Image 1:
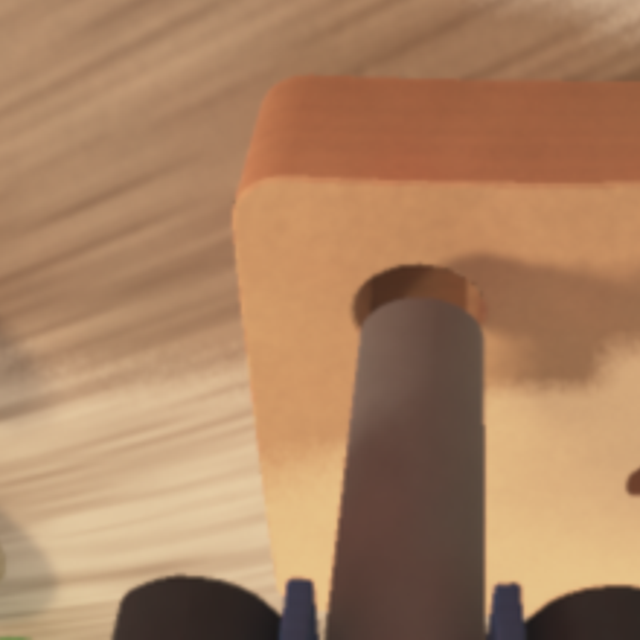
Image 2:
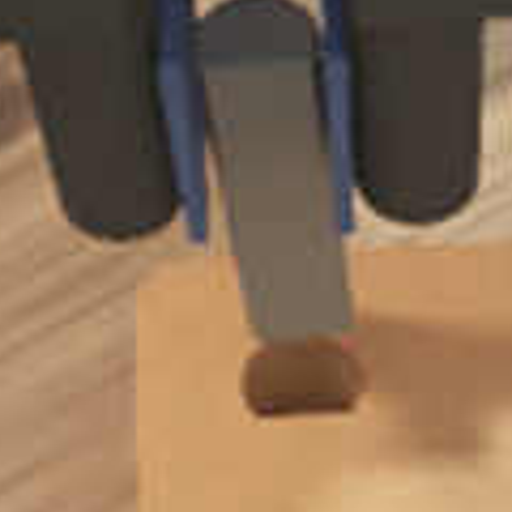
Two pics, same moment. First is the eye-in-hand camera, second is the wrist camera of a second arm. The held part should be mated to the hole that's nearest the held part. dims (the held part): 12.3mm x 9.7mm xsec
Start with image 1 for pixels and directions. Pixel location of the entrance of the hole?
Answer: [418, 313]
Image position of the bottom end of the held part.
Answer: [421, 336]
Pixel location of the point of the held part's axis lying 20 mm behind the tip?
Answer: [413, 494]
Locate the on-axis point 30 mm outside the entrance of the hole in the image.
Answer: [411, 540]
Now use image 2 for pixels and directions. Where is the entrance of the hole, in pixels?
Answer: [302, 381]
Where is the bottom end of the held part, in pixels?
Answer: [300, 314]
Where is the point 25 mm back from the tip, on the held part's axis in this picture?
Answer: [280, 191]
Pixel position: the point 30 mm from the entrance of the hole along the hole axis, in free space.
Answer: [283, 241]
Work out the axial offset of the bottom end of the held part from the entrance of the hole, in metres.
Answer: 0.0079
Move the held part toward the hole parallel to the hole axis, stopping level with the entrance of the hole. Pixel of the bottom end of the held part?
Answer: [304, 349]
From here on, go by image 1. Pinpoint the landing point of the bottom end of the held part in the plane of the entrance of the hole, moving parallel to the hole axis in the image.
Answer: [423, 284]
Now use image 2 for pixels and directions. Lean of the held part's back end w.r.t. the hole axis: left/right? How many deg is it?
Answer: 1° left
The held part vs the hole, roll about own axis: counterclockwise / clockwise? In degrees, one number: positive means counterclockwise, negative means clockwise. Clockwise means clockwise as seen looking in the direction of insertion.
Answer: 0
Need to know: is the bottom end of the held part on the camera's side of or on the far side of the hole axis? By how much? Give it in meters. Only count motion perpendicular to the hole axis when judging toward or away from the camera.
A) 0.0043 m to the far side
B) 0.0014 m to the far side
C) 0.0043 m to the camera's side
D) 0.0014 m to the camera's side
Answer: A
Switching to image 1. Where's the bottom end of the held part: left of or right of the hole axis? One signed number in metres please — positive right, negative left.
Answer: +0.0004
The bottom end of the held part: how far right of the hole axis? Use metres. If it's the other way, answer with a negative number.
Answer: +0.0004
